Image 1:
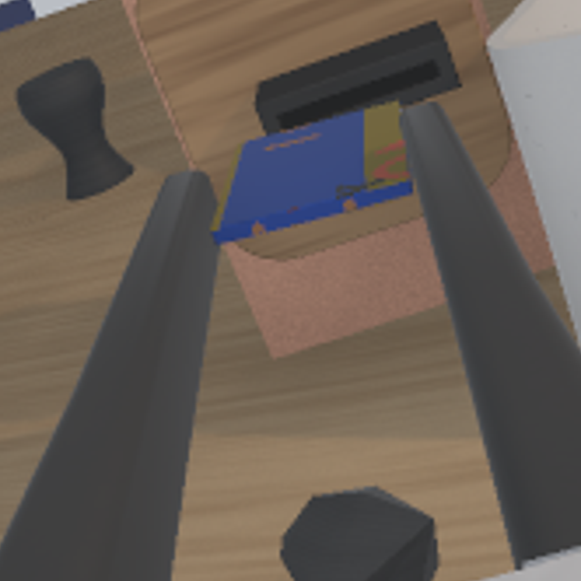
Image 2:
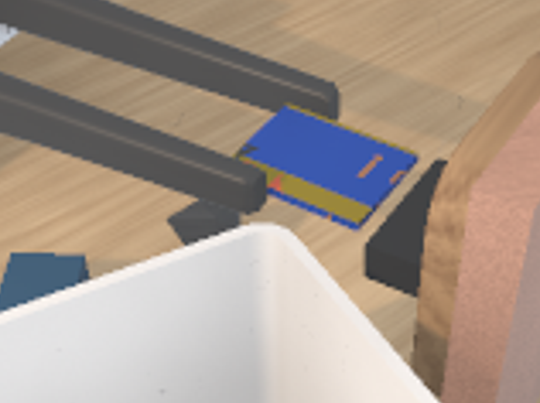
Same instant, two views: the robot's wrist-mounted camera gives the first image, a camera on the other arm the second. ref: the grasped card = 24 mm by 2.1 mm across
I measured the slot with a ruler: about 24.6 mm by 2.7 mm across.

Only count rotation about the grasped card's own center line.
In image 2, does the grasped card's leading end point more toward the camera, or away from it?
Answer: toward
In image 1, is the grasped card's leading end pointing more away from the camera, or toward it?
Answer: away
